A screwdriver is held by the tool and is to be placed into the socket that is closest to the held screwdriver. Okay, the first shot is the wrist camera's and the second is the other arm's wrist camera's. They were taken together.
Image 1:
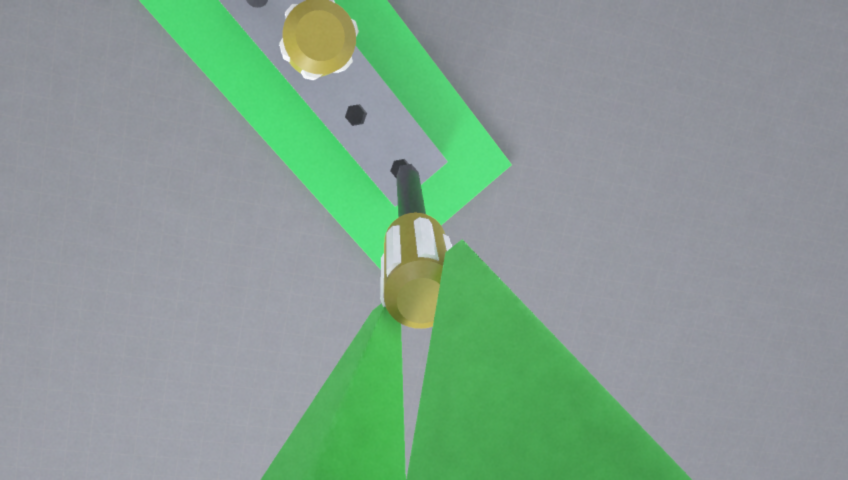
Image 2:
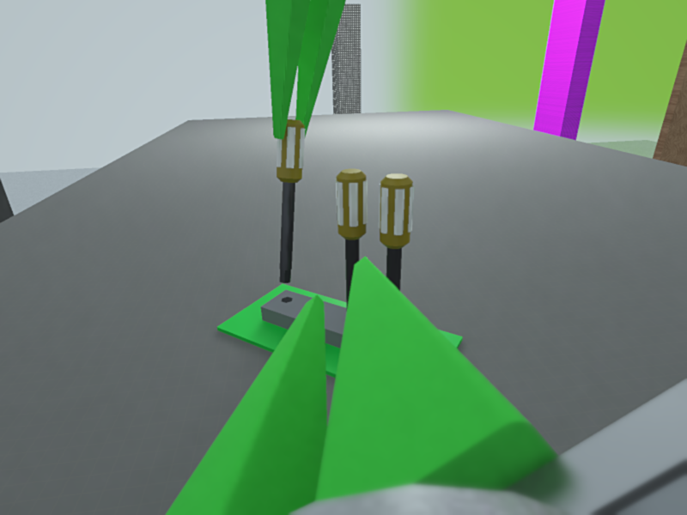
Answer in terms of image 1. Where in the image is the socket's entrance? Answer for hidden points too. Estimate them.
(400,169)
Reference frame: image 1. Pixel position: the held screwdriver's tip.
(407,173)
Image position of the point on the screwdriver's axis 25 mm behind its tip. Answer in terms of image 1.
(409,191)
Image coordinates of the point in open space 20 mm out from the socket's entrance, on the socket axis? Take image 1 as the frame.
(409,175)
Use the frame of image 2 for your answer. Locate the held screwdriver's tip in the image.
(285,281)
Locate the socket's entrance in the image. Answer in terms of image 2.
(286,299)
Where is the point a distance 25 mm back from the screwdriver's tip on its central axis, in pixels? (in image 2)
(286,248)
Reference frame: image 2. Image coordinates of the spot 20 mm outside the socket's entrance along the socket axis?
(284,275)
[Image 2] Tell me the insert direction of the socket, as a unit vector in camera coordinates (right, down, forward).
[0.02, 0.91, 0.42]
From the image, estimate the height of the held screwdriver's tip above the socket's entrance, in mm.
15
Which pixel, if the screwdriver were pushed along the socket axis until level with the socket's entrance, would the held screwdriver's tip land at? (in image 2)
(286,299)
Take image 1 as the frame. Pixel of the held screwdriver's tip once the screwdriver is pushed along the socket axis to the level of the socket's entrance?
(401,169)
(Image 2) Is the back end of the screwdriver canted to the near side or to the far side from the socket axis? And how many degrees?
9° to the far side
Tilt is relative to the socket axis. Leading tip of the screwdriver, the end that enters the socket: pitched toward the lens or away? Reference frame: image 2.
Toward the lens
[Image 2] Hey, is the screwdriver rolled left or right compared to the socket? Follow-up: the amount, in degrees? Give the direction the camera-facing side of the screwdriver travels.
2° right
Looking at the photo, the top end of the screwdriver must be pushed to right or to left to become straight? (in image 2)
left
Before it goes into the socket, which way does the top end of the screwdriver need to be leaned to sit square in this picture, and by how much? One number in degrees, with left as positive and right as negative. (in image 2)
7°
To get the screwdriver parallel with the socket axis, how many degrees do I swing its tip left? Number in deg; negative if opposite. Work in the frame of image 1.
8
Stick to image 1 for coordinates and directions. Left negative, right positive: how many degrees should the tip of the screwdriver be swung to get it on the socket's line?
-8°
